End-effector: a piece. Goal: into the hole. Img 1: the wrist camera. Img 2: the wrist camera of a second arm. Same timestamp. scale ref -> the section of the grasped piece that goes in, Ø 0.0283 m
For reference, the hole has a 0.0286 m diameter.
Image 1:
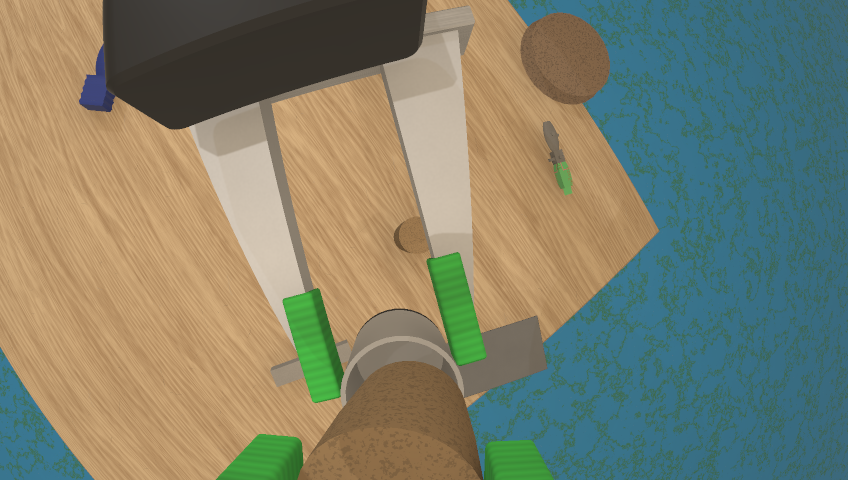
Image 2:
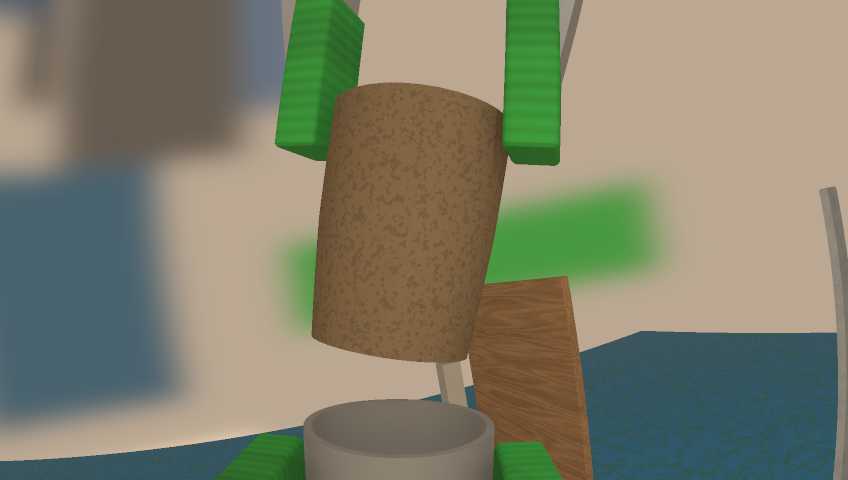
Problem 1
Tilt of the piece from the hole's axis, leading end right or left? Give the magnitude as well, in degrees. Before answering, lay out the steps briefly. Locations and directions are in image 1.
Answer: Leading end at [410, 412]
20 mm back along its center line: [401, 456]
If it were straight, that would be at [414, 451]
The difference has a component of 13.8 px left
At about 5.39 px/mm, that's 13.8 / 5.39 = 2.6 mm
Its tail end leans asin(2.6 / 20) = 7° that way, so its leading end points right
Answer: right, 7°
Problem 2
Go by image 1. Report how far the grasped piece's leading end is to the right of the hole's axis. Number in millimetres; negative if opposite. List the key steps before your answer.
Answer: Leading end at [410, 412], hole at [402, 395]
Gap along the axis ≈ 13.1 mm
Pushed straight in, it lands at [408, 393]
Its miss has a component of 6.0 px right
Scale that way ≈ 3.98 px/mm
Offset = 6.0 / 3.98 = 1.5 mm
Answer: +1.5
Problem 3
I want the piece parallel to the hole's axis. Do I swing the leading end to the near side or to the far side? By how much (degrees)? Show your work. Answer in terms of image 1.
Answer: If it were straight, the piece would be seen about 22° from end-on
It's seen about 25° from end-on
Its tail end leans 25 - 22 = 3° to the far side, so its leading end points to the near side
Answer: far side, 3°
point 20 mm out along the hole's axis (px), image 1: [404, 426]
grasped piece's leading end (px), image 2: [389, 345]
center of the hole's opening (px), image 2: [398, 423]
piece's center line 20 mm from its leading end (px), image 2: [407, 222]
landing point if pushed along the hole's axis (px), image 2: [389, 423]
